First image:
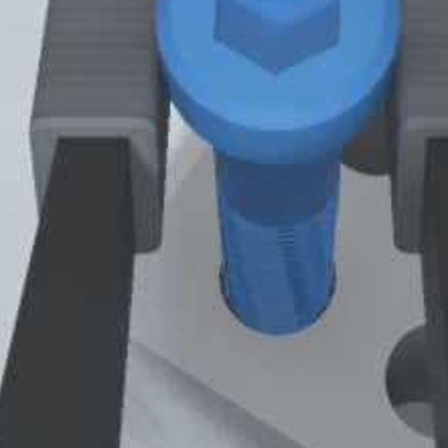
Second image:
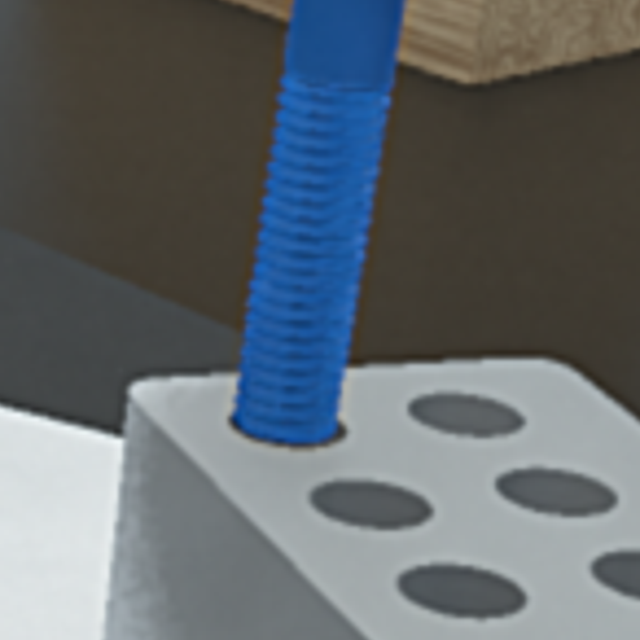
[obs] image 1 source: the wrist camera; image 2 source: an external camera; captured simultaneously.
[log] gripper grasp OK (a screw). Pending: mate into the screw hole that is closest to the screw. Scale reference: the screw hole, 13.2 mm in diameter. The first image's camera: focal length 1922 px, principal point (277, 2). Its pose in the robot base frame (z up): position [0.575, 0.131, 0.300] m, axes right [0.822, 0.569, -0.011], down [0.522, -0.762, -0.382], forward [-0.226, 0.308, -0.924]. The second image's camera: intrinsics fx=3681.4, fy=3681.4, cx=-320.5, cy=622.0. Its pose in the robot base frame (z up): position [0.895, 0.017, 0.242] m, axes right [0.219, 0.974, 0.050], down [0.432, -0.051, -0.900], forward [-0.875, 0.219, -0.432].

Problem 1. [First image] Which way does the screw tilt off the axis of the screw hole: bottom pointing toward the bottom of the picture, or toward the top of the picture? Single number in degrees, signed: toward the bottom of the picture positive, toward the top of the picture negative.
1
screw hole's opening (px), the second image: (287, 425)
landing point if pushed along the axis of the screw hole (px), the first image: (277, 285)
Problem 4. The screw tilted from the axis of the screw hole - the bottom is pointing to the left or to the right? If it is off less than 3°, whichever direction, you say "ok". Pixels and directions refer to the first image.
ok
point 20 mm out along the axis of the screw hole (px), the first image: (275, 228)
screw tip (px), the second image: (283, 425)
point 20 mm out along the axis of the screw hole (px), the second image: (310, 255)
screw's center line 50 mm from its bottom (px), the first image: (277, 132)
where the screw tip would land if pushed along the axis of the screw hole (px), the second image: (283, 427)
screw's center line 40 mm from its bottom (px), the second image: (337, 76)
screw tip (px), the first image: (277, 284)
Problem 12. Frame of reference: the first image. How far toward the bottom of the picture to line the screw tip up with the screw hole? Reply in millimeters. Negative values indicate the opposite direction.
-1.0
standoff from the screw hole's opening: 0.3 mm
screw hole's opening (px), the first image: (277, 277)
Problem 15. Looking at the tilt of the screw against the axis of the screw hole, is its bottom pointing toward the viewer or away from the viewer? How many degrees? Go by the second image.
toward, 1°
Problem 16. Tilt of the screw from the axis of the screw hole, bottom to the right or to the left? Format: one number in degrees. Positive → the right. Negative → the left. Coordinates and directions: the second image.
-1
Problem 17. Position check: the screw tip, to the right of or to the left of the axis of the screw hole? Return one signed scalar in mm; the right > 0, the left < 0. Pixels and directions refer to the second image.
-0.5
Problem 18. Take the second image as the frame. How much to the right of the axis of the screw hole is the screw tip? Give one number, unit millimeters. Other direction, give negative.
-0.5
